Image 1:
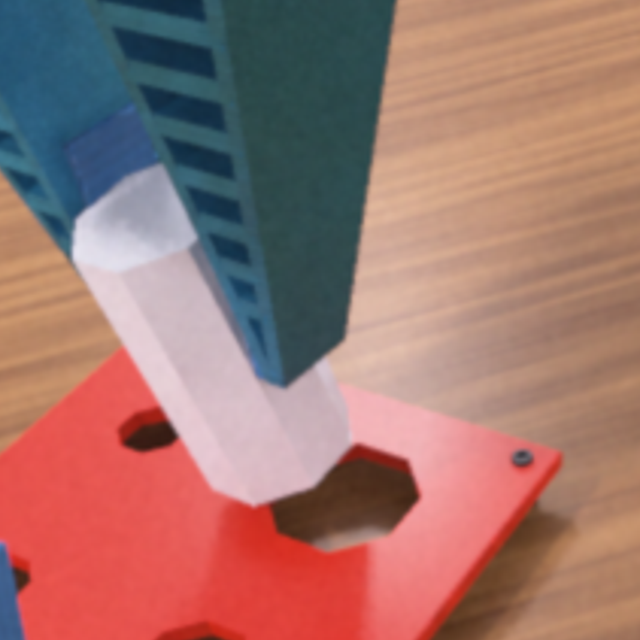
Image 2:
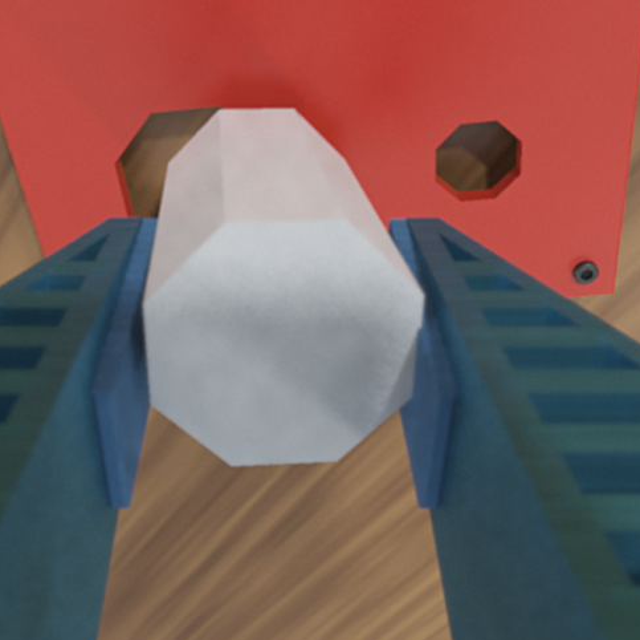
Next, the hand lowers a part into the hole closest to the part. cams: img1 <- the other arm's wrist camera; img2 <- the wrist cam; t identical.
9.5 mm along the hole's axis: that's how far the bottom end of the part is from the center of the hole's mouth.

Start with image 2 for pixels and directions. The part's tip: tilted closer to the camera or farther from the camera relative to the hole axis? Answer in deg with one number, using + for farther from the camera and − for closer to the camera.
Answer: 10
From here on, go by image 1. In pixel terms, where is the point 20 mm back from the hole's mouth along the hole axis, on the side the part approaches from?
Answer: (325, 410)
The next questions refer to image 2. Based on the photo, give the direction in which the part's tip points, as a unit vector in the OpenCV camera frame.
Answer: [-0.07, -0.41, 0.91]
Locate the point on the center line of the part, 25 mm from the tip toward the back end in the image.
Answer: (267, 255)
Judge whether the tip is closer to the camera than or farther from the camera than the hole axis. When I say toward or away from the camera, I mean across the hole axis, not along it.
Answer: Closer
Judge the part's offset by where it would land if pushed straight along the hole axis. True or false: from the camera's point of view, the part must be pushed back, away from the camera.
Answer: True
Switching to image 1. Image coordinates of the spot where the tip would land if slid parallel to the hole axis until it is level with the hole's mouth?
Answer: (290, 485)
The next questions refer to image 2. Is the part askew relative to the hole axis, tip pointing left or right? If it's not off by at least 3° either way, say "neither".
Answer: Left
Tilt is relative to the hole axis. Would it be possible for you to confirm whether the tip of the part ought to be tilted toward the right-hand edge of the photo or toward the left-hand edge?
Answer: It ought to be tilted toward the right-hand edge.
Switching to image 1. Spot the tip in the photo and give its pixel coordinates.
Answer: (280, 446)
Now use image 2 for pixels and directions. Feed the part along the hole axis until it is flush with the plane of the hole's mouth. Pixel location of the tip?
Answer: (262, 171)
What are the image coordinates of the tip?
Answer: (257, 196)
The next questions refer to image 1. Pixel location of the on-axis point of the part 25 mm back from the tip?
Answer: (223, 340)
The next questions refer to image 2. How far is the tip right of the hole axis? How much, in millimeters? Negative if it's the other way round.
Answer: 9.3
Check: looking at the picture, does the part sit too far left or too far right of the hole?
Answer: Too far right
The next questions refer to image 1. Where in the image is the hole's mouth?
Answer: (343, 495)
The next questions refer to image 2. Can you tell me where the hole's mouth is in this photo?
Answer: (200, 187)
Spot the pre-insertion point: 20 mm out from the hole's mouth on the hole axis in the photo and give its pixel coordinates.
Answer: (181, 245)
